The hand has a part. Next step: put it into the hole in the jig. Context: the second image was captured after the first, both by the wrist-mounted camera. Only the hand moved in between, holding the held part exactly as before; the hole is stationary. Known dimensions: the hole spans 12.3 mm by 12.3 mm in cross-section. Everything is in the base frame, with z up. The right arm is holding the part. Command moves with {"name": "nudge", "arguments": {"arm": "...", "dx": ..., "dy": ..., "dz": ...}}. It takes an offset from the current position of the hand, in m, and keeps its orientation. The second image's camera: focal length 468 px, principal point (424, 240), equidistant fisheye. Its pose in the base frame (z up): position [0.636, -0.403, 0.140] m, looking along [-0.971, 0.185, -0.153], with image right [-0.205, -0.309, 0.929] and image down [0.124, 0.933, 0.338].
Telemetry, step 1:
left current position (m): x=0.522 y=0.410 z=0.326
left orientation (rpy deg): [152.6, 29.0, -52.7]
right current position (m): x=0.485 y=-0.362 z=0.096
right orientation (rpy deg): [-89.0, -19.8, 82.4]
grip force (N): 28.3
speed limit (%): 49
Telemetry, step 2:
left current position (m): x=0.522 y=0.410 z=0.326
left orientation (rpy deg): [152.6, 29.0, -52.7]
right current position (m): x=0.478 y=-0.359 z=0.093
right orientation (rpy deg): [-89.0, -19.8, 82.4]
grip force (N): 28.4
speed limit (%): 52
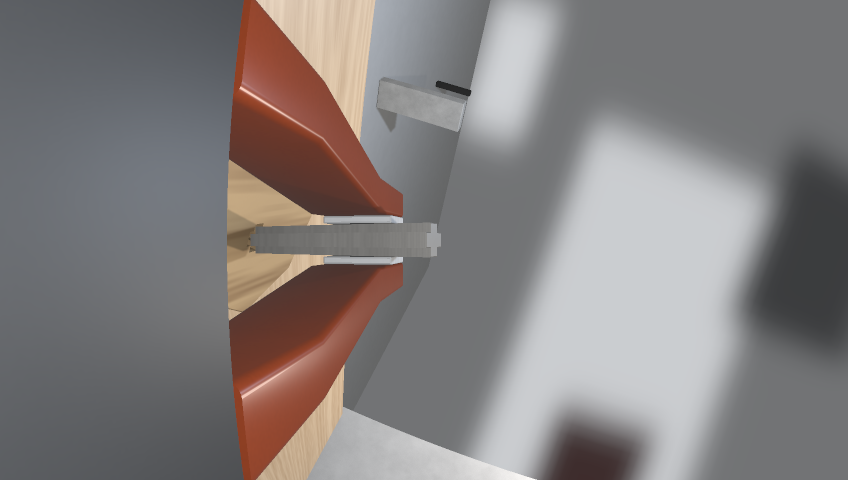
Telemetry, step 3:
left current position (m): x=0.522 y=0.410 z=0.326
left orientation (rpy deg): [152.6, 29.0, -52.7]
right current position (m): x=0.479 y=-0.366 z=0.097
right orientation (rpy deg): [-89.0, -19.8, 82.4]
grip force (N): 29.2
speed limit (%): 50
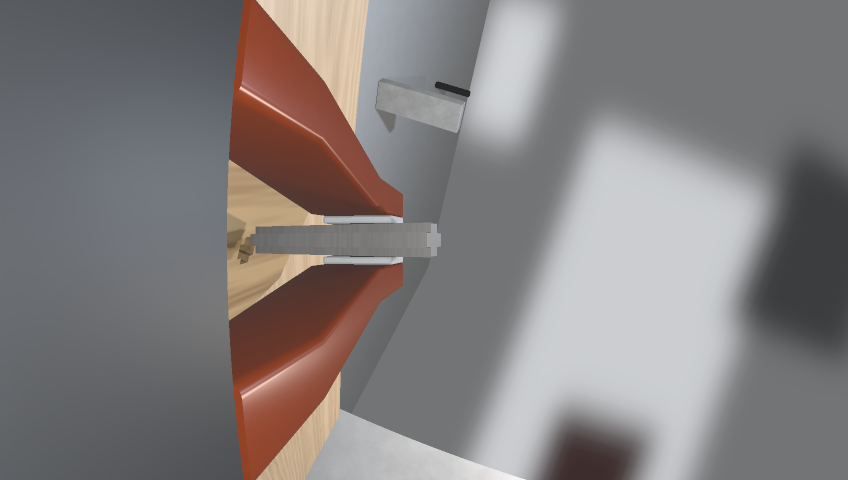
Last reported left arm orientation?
[152.6, 29.0, -52.7]
